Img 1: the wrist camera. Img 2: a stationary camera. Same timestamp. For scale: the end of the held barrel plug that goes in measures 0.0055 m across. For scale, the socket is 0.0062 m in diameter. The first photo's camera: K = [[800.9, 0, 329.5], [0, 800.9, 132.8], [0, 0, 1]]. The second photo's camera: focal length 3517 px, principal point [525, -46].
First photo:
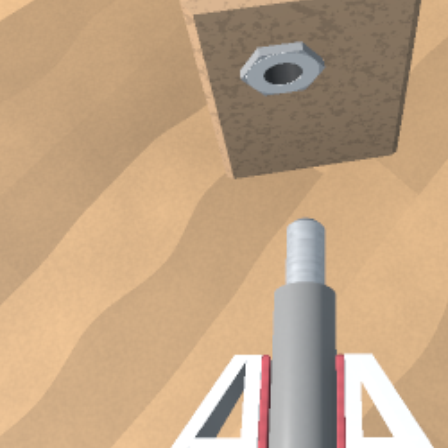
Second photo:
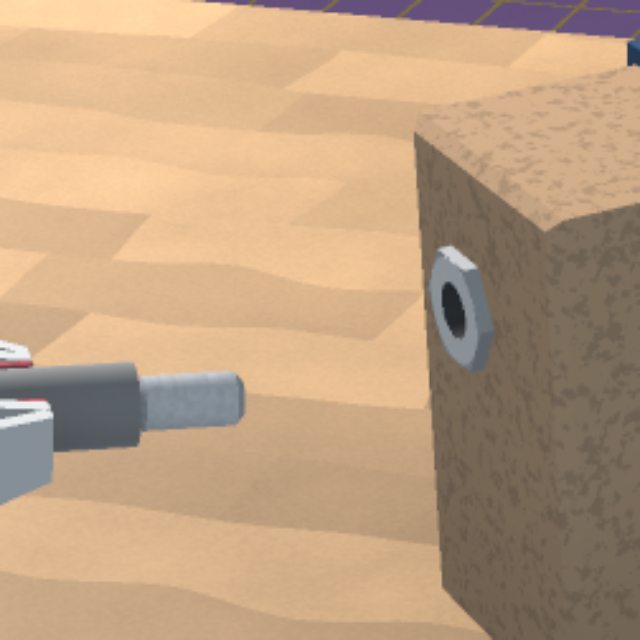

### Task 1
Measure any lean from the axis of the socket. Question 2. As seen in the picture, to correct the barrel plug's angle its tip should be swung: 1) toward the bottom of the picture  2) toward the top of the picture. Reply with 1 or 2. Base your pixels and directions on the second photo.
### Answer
2

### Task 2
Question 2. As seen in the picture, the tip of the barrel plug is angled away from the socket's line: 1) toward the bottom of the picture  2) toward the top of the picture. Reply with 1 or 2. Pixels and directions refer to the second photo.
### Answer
1

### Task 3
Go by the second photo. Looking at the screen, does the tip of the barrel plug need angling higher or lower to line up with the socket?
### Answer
Higher

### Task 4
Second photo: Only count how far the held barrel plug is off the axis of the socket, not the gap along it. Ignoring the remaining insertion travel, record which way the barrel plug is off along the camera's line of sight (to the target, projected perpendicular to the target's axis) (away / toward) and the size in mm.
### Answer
Away, 2 mm

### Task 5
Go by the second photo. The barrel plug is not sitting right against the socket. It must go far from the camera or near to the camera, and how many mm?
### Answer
Near to the camera, by 2 mm.

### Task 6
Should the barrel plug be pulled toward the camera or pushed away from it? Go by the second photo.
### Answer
pulled

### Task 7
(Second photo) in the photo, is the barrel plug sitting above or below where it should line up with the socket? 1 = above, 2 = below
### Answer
2

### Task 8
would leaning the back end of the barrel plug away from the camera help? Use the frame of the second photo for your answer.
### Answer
no

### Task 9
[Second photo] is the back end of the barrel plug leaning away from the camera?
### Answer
yes
